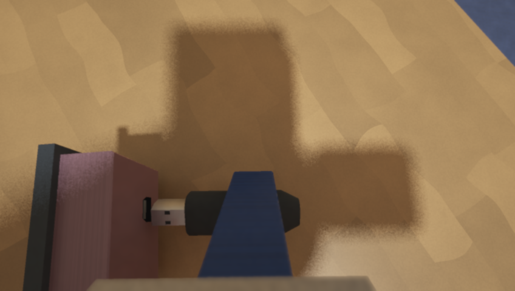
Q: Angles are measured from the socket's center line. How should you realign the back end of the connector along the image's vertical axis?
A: Tilt it up
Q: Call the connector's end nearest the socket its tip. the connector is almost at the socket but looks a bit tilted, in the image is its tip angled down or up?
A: its tip is angled up.
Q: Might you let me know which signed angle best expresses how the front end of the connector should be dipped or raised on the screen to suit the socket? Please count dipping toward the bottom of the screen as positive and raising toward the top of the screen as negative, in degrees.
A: +4°
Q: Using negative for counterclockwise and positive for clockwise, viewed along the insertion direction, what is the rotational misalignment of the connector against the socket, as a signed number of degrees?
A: -23°
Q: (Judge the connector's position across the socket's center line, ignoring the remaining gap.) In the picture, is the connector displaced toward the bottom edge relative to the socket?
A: Yes
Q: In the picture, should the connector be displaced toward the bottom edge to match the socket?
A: No
